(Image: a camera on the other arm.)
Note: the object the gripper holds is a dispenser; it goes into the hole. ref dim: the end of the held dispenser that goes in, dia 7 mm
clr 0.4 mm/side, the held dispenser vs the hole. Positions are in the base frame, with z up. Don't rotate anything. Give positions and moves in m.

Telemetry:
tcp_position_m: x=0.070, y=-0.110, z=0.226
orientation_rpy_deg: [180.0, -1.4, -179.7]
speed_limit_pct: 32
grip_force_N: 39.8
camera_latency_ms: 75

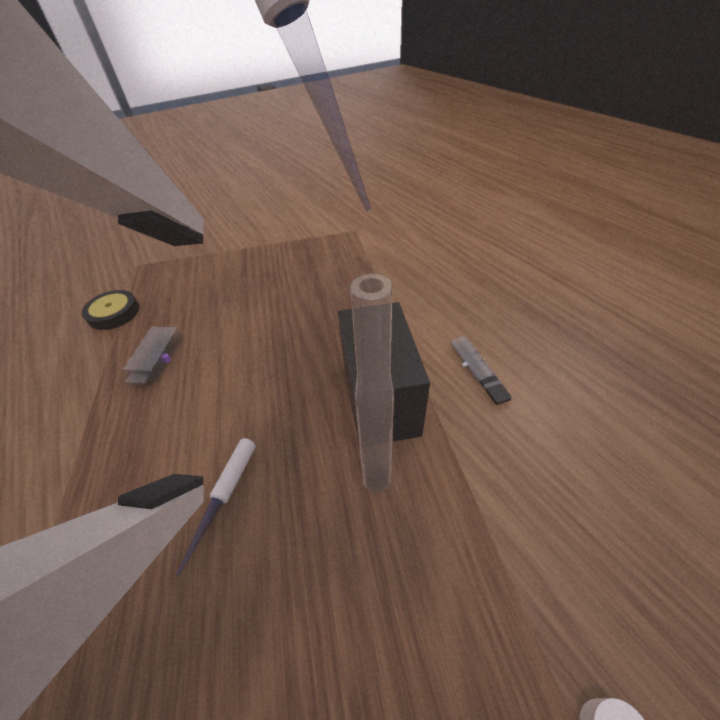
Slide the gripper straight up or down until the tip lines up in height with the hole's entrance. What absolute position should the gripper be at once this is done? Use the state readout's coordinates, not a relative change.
x=0.070, y=-0.110, z=0.196
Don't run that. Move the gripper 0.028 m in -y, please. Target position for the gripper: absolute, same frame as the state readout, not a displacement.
x=0.070, y=-0.138, z=0.226
